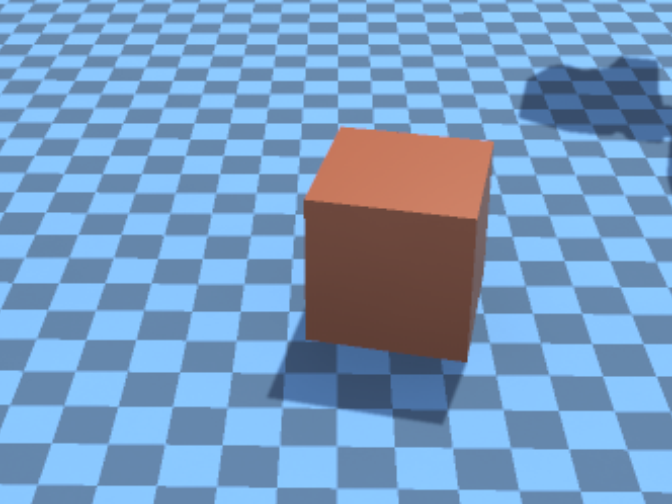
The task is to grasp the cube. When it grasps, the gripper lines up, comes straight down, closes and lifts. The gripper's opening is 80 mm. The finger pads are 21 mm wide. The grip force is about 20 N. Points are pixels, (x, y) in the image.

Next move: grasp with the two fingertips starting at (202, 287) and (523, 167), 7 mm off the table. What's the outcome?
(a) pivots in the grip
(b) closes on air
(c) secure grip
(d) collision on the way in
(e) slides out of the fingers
e
